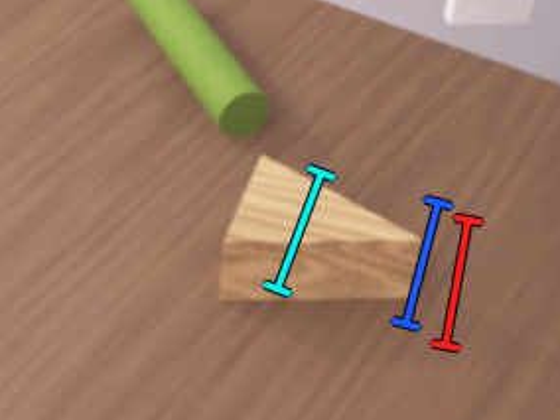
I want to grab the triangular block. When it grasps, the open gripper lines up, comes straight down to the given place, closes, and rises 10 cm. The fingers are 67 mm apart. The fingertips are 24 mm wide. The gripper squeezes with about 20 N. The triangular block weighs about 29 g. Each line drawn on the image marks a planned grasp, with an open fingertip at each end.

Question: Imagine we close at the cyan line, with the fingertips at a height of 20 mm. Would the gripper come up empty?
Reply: No
